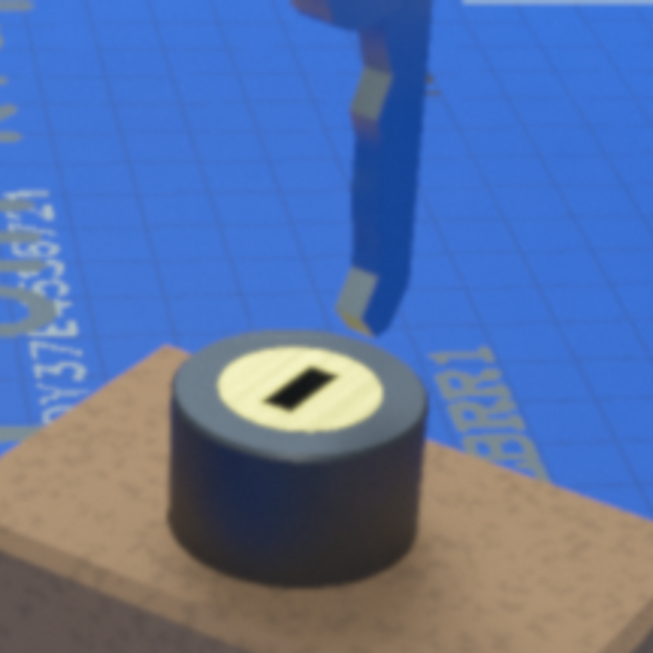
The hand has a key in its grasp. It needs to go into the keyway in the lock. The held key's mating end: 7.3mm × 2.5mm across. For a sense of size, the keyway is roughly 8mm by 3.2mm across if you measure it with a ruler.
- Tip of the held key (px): (369, 328)
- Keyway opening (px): (300, 389)
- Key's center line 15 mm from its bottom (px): (381, 161)
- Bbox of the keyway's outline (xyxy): [258, 364, 342, 414]
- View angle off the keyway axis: 60°
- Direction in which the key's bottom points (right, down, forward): [-0.07, 0.76, 0.64]
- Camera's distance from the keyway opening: 21.9 cm
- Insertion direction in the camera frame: [-0.08, 0.80, 0.59]
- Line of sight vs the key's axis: 58°
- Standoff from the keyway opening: 6.9 mm
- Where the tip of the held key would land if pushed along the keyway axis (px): (363, 402)
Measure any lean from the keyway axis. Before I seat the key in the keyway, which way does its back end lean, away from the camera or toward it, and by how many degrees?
Toward the camera, by 4 degrees.
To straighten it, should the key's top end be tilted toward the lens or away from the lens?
Away from the lens, 4 degrees.
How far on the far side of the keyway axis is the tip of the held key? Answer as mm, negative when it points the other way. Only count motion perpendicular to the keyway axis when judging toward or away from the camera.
-1.5
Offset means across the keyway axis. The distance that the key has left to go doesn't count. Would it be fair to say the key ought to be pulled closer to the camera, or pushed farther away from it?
pushed
